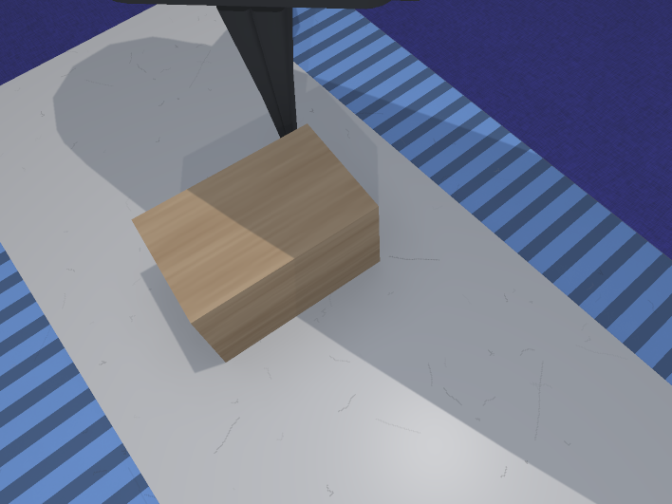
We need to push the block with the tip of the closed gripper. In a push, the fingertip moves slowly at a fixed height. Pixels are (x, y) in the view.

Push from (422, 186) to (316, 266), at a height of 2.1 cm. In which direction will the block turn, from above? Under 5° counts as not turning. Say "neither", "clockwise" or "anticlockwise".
clockwise

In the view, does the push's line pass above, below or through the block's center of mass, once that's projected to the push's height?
Below it

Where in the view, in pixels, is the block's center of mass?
(266, 242)

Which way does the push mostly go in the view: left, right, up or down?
left
